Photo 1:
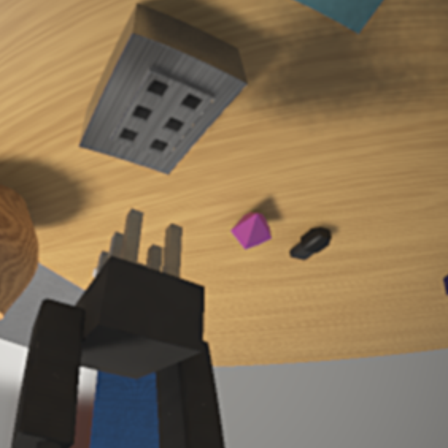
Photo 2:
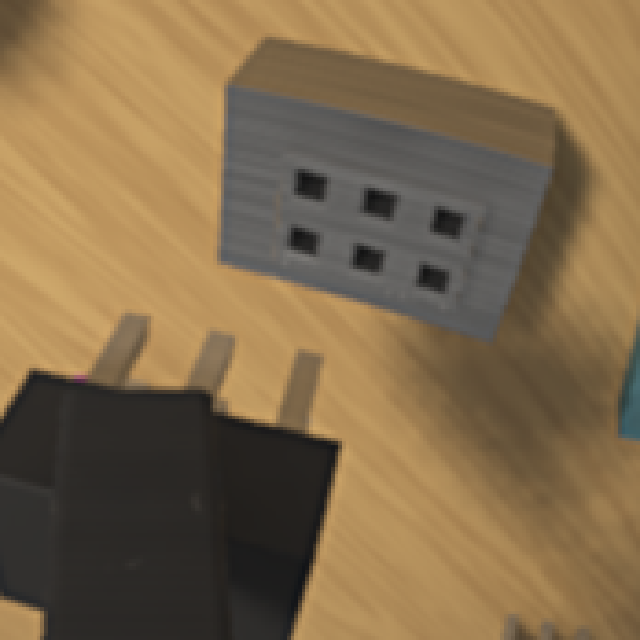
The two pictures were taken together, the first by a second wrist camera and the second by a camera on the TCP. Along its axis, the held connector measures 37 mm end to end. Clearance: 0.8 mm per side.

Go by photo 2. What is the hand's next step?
Tilt the held connector's back end 4° left and 6° to the far side, pivoting on its leading end. Shift the held connector 13 mm right and 3 mm to the near side. Then guide it straight in.
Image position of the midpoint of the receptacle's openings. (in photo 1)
[158, 120]
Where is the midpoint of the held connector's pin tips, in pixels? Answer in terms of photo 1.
[137, 242]
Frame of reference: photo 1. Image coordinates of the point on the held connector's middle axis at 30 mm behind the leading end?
[125, 334]
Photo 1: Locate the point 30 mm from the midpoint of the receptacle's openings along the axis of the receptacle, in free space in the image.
[156, 188]
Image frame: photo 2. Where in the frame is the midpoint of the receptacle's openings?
[372, 234]
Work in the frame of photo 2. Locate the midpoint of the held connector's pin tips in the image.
[218, 375]
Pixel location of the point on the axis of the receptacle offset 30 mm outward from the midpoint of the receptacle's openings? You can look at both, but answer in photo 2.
[329, 346]
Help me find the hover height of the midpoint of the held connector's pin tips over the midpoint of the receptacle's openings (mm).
42 mm
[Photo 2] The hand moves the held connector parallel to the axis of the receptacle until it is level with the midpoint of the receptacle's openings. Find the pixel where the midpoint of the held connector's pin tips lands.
[299, 217]
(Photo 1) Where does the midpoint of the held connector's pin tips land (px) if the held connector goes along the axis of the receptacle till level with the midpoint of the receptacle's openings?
[144, 143]
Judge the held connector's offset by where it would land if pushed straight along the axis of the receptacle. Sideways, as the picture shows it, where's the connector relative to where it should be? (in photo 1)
Too far left
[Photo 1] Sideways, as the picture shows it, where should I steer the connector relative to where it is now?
Further right
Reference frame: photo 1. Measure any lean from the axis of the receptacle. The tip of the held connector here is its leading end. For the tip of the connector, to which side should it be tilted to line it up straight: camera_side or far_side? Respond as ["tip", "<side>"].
["tip", "camera_side"]
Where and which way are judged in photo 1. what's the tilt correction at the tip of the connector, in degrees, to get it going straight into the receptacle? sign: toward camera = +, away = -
+7°
